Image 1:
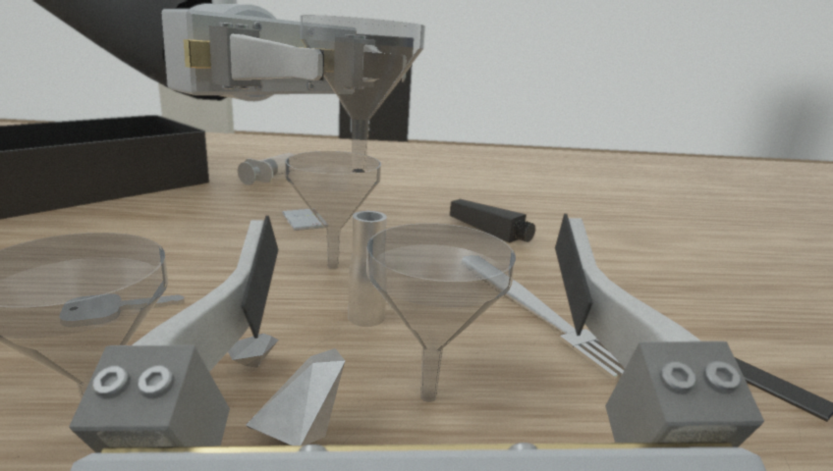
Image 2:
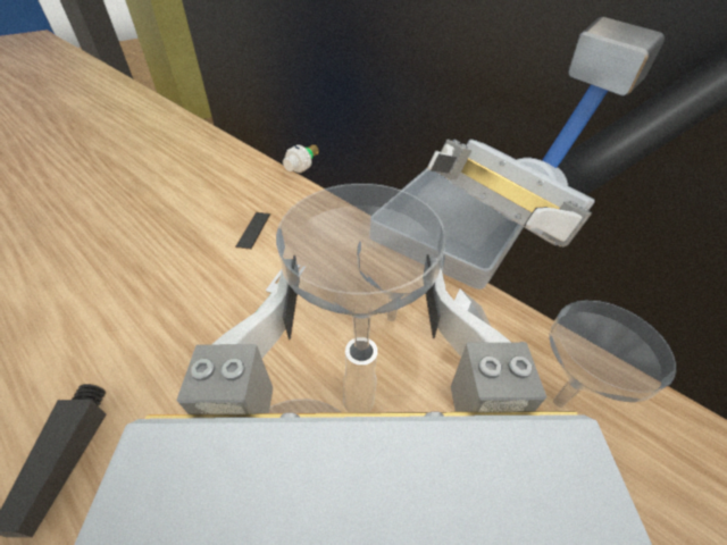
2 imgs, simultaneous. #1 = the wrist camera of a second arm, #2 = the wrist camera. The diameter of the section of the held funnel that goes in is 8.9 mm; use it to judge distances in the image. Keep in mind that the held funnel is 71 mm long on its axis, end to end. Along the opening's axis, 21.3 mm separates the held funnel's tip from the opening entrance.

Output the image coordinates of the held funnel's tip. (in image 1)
(358, 171)
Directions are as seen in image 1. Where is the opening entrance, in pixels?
(369, 216)
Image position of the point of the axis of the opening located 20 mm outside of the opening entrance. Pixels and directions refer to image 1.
(371, 178)
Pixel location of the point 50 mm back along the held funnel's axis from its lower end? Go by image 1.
(362, 68)
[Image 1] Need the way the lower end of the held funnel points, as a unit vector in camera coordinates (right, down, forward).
[-0.07, 0.94, 0.33]
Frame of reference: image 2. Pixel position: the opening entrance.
(361, 350)
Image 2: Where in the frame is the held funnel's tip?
(361, 343)
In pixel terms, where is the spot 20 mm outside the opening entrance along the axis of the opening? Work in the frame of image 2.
(362, 328)
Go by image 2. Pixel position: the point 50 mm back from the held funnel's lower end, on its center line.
(361, 272)
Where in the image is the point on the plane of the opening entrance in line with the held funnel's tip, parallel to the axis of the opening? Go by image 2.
(360, 366)
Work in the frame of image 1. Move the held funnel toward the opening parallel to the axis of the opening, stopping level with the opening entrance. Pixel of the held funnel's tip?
(357, 210)
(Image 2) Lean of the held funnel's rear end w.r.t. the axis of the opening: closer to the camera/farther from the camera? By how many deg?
closer, 1°
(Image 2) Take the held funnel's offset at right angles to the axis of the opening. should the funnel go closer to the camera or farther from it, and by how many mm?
farther from the camera, 10.0 mm
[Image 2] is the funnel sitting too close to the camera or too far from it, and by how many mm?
too close to the camera, 10.0 mm
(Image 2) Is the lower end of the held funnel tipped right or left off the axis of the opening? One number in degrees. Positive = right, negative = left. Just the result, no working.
2
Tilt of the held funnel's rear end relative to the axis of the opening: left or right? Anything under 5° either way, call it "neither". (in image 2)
neither
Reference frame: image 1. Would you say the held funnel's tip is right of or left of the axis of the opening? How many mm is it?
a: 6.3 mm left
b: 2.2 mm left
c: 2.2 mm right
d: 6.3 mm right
a
